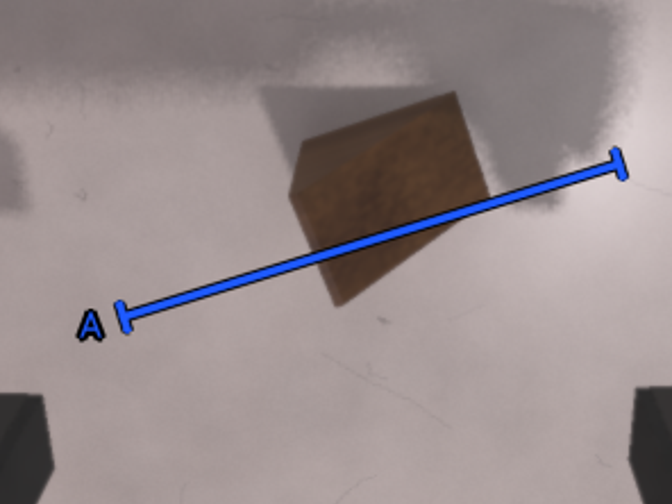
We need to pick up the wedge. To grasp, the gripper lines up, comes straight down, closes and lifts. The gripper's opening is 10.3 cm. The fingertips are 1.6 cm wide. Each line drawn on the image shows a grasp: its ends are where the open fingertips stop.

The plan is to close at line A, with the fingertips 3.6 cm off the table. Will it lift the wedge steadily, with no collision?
No.
